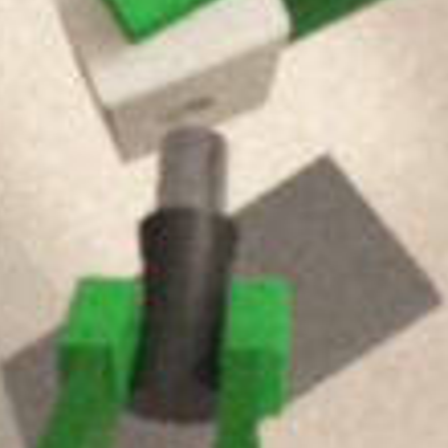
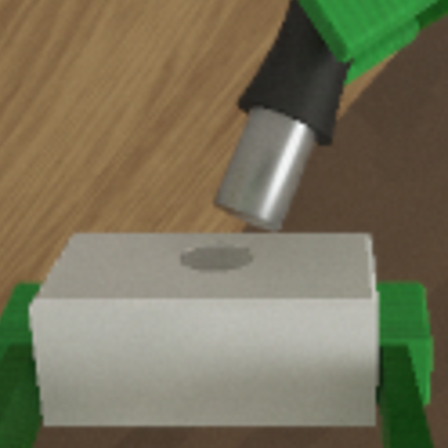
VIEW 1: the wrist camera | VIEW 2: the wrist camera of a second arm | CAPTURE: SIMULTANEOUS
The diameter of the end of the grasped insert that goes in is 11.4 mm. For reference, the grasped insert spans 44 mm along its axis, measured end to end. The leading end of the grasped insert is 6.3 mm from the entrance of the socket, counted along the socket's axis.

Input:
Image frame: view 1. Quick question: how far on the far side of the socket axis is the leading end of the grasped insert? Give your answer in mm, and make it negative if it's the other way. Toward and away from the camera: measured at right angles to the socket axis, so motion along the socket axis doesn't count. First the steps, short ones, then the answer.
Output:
View 1: leading end at x=194, y=144, socket at x=182, y=113
View 2: leading end at x=245, y=217, socket at x=216, y=256
Let g be the gap along the axis, d the offset away from view 1's camera, and s the offset to the right in view 1
s ≈ -0.1 mm
In view 1 it looks 5.3 mm out along the axis: 0.98 g + 0.19 d = 5.3
In view 2 it looks 4.8 mm across the axis (right is positive): -1.0 d - 0.03 s = 4.8
Solving: g = 6.3 mm, d = -4.8 mm
So: -4.8

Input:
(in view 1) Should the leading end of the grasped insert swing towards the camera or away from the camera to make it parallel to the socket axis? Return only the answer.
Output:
Towards

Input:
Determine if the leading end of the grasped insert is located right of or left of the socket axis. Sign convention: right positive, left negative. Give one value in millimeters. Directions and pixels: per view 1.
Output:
-0.1
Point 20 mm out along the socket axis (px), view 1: x=232, y=225
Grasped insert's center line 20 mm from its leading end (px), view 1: x=187, y=255
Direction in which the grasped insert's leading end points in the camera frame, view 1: [0.02, -0.90, 0.43]
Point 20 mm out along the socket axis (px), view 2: x=211, y=131
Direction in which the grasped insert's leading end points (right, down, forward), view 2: [-0.38, 0.93, -0.04]
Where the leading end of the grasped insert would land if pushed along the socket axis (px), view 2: x=246, y=255
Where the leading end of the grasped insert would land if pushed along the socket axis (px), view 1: x=178, y=108

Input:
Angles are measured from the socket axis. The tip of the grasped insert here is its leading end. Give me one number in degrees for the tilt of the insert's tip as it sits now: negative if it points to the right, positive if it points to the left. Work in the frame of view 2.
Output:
+25°
